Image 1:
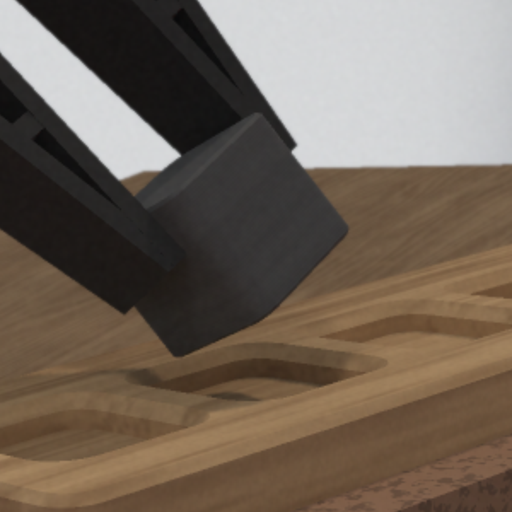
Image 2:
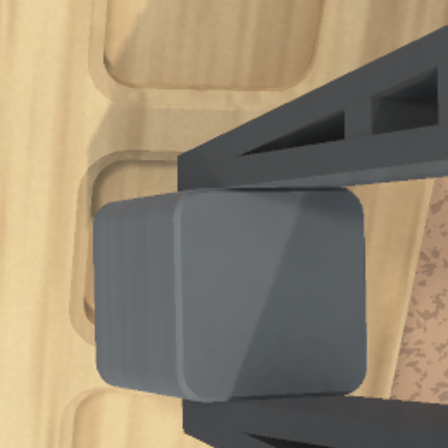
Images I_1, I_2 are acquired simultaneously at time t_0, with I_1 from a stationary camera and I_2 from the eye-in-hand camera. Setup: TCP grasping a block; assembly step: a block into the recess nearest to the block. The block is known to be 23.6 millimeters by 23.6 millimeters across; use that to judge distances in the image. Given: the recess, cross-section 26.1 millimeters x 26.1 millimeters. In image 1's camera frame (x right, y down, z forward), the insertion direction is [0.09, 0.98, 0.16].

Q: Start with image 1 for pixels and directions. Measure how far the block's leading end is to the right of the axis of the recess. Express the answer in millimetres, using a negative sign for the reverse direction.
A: +1.7
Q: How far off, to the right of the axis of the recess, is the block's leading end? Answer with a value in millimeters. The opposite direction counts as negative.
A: +1.7
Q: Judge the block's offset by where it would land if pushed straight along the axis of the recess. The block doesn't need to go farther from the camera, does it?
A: Yes, it does.
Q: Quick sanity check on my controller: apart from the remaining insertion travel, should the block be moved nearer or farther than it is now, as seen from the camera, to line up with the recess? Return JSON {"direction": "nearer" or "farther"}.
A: {"direction": "farther"}
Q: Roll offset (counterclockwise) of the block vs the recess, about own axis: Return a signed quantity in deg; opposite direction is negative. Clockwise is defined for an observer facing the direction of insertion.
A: 0
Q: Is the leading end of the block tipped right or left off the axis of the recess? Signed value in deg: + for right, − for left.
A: +33
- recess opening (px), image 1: (255, 370)
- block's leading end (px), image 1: (262, 294)
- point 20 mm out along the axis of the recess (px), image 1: (246, 230)
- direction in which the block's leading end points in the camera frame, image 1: [0.62, 0.78, 0.09]
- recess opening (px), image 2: (186, 257)
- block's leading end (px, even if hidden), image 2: (177, 292)
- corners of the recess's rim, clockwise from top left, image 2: (95, 162), (302, 170), (274, 349), (81, 336)
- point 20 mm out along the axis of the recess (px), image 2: (201, 321)
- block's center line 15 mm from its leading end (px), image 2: (244, 293)
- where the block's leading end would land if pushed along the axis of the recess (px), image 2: (170, 259)
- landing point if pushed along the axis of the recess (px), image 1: (267, 371)
